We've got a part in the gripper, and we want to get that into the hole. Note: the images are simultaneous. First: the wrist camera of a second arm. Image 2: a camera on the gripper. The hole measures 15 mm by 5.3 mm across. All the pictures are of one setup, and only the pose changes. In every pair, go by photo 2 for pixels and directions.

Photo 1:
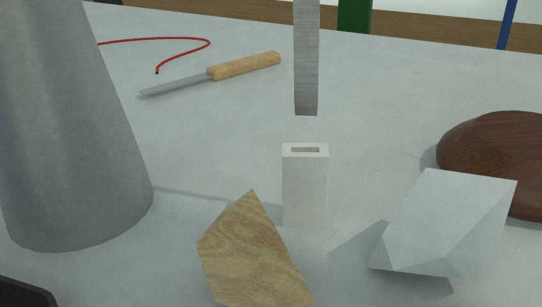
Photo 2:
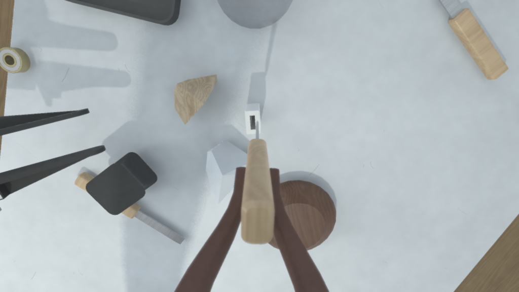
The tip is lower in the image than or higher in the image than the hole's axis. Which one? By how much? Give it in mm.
higher, 0.2 mm
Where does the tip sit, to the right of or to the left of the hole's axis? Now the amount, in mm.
right, 4.8 mm
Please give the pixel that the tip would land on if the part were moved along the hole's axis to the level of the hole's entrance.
[257, 122]
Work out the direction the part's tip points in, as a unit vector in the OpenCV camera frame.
[0.00, -0.30, 0.95]

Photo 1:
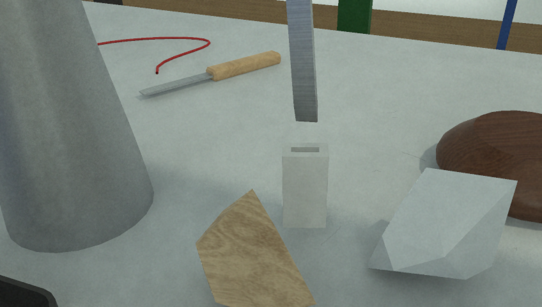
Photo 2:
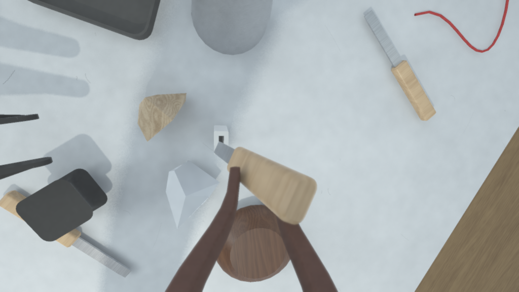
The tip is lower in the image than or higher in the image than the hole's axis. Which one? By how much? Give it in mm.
lower, 0.1 mm
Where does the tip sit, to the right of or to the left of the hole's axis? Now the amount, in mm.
left, 4.7 mm
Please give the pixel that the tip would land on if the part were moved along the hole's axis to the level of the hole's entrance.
[216, 143]
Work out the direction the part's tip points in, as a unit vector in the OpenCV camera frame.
[-0.35, -0.12, 0.93]

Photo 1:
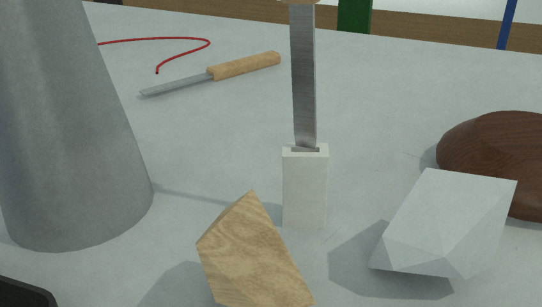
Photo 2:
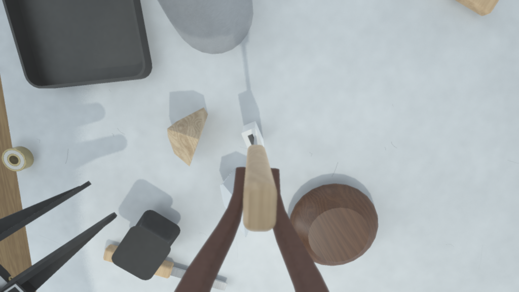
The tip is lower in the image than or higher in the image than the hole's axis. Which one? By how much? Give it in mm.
higher, 0.6 mm
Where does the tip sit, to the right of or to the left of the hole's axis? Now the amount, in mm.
right, 1.9 mm
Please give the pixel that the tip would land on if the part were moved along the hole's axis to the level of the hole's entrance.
[254, 141]
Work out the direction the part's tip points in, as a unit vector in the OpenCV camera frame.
[-0.02, -0.17, 0.99]

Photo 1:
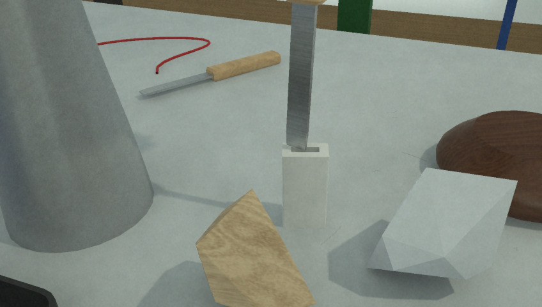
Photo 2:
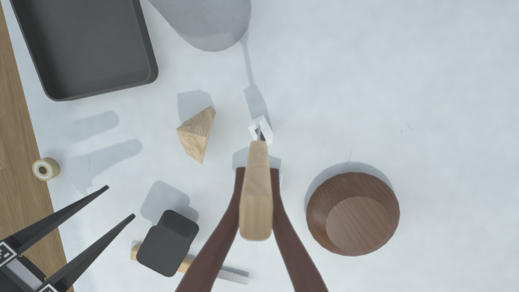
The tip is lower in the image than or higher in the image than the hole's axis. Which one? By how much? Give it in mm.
higher, 4.8 mm
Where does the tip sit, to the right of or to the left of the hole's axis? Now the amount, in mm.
left, 1.2 mm
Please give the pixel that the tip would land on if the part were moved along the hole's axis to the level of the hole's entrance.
[259, 130]
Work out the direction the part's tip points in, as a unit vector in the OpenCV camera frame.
[0.01, -0.26, 0.96]

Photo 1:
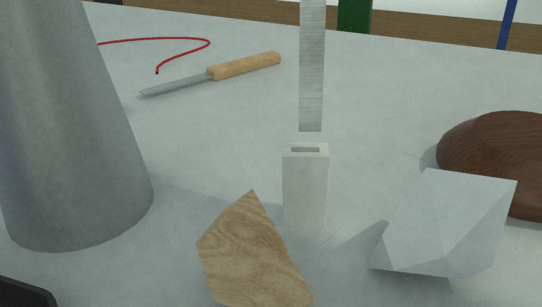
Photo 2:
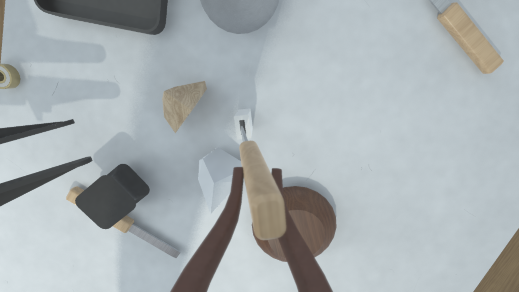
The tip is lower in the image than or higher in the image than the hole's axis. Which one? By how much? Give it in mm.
lower, 2.2 mm
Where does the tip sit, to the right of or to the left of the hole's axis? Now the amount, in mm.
right, 0.2 mm
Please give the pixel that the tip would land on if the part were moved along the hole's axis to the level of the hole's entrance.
[242, 129]
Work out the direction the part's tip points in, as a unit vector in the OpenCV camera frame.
[-0.12, -0.25, 0.96]
